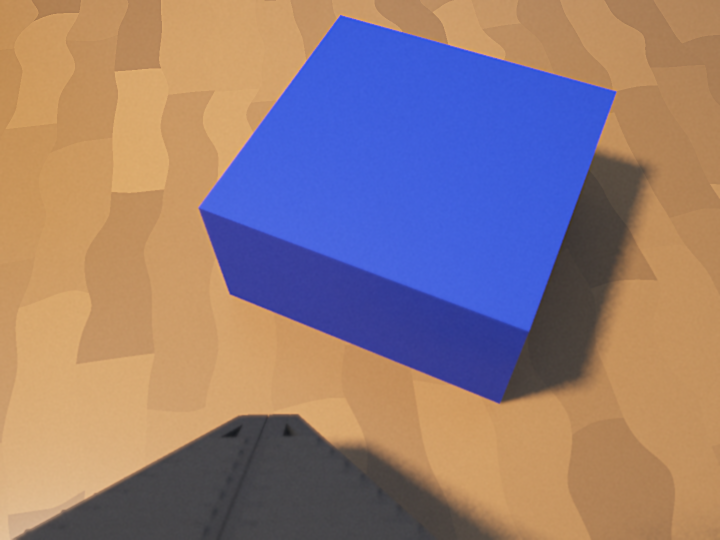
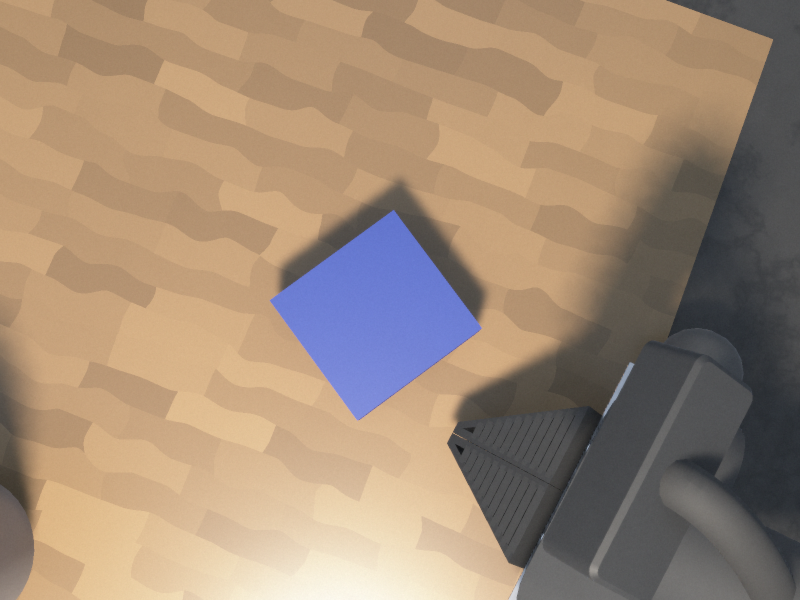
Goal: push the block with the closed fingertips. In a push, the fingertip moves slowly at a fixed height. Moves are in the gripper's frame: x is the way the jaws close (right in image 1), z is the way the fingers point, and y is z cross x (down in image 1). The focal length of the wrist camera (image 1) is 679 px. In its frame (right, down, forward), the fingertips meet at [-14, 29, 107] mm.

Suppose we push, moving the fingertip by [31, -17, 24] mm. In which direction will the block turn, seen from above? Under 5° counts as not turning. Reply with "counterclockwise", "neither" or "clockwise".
counterclockwise

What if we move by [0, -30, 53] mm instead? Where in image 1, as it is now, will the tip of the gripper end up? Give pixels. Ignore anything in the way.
[292, 183]

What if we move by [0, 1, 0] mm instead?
[272, 457]

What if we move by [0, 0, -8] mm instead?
[265, 487]

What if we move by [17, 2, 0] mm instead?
[382, 463]
